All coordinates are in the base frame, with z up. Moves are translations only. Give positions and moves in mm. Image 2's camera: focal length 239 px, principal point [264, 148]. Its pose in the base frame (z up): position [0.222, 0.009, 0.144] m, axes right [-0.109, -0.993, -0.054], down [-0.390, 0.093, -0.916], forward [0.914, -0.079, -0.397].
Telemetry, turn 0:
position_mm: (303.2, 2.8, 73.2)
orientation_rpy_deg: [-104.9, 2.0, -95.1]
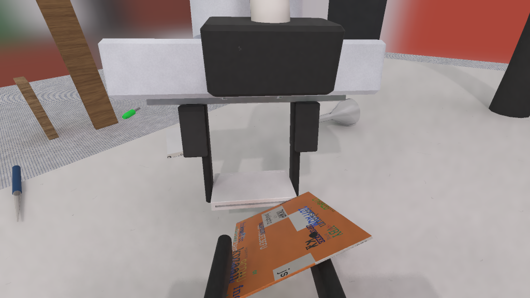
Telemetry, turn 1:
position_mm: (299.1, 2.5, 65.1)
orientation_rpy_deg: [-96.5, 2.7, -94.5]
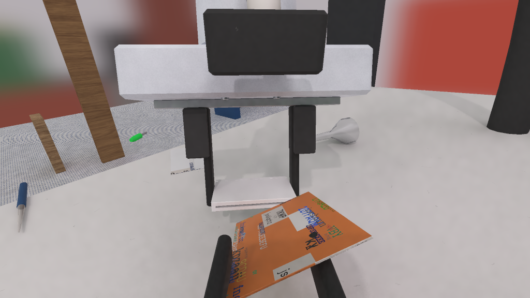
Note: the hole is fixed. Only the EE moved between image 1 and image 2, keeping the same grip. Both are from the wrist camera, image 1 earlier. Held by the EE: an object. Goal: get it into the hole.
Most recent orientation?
[-96.5, 2.7, -94.5]

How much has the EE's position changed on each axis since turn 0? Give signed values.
(-4.1, -0.3, -8.1)

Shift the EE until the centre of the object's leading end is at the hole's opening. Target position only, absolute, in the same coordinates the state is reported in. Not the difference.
(304.6, 14.6, 65.3)

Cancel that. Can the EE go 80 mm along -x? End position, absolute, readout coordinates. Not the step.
(219.1, 2.5, 65.1)
